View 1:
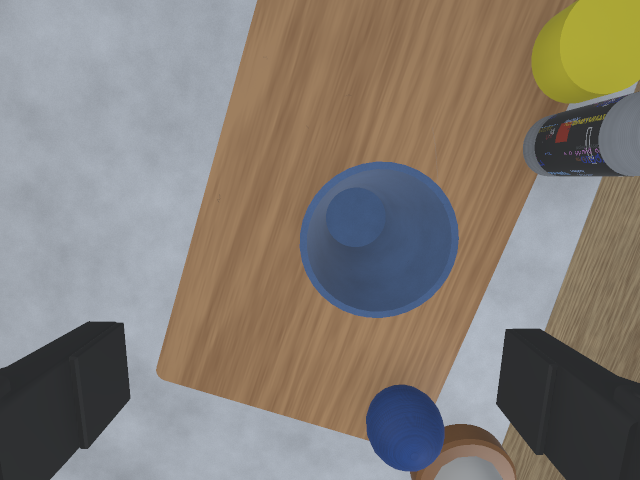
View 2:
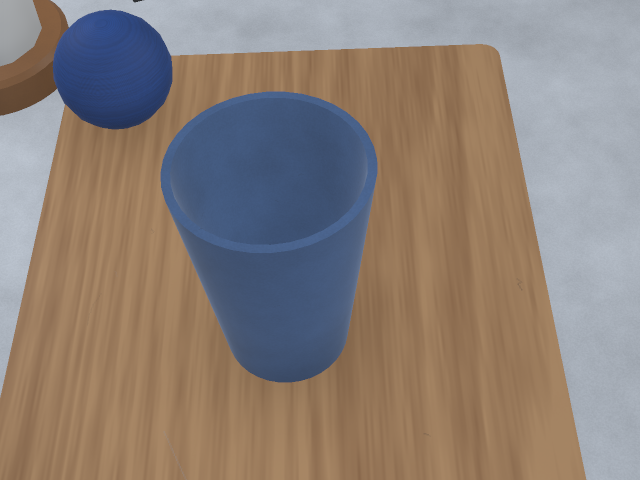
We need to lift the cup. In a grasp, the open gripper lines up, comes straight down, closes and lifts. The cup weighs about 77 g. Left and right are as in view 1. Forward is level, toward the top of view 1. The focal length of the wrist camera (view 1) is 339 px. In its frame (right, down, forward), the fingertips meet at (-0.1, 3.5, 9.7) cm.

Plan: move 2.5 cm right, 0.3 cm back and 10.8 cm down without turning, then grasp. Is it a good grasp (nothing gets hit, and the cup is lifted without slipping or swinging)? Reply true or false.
true

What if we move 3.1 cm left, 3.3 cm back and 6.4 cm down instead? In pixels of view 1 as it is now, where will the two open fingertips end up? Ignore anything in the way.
(144, 353) and (361, 357)
